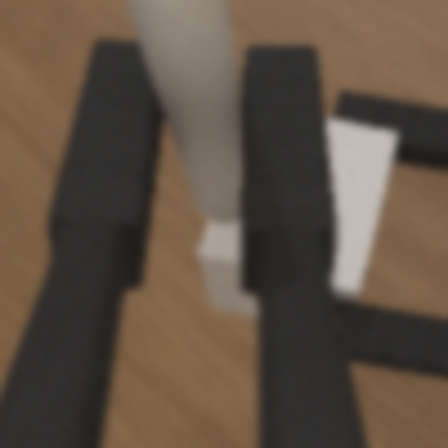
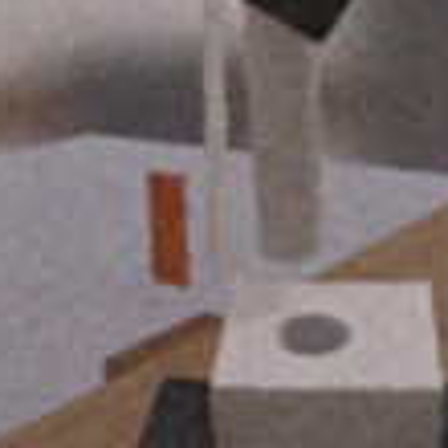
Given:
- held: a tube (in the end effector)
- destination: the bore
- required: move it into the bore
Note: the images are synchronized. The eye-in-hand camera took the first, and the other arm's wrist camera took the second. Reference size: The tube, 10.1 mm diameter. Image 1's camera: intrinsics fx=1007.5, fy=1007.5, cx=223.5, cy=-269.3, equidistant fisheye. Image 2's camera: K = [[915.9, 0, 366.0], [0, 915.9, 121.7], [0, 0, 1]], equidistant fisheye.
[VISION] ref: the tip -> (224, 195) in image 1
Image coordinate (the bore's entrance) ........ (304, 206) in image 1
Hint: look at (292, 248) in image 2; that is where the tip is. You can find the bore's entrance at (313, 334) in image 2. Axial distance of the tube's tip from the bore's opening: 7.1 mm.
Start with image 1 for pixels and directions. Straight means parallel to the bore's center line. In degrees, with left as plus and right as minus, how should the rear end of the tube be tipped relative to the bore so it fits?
-2°
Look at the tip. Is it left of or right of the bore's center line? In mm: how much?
Left, 14 mm
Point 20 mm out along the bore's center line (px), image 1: (309, 171)
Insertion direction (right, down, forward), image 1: [0.03, 0.69, 0.73]
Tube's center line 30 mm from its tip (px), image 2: (281, 58)
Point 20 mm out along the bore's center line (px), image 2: (310, 209)
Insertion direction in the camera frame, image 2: [-0.01, 0.94, 0.34]
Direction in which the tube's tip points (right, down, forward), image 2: [0.02, 0.95, 0.31]
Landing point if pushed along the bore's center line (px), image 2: (293, 288)
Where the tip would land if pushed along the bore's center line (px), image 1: (225, 207)
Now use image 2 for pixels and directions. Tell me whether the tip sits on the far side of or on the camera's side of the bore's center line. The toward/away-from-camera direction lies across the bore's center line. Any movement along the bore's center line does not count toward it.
Far side
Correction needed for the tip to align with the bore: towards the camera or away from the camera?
Towards
